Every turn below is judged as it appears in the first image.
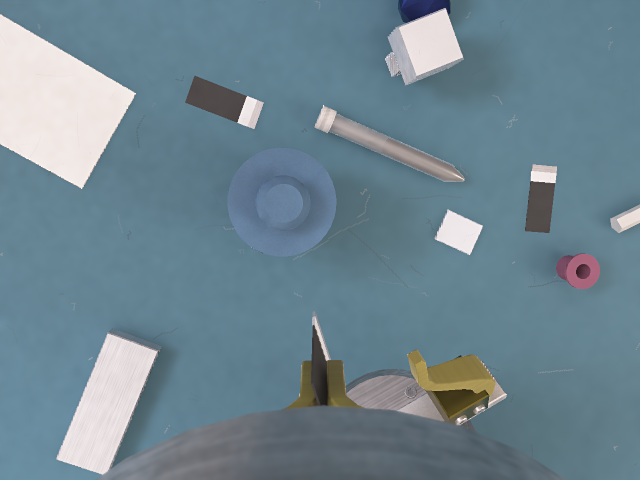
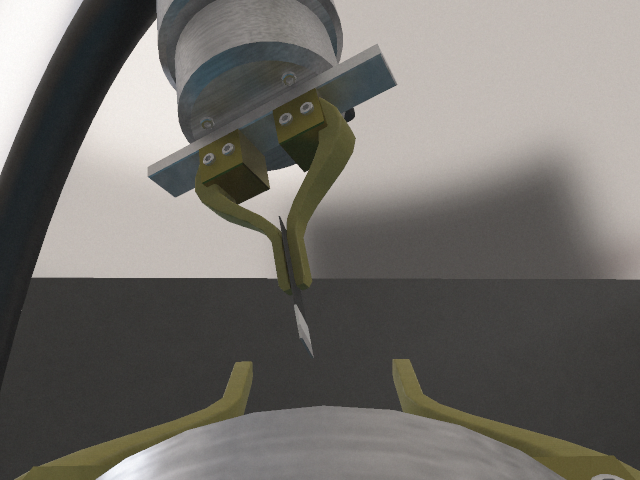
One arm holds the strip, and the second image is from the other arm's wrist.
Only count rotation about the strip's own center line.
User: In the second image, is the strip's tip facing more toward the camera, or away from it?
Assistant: toward
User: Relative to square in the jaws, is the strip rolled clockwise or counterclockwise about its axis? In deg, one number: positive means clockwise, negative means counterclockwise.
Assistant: -16.3
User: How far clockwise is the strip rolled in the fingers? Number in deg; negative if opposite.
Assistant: -16.3
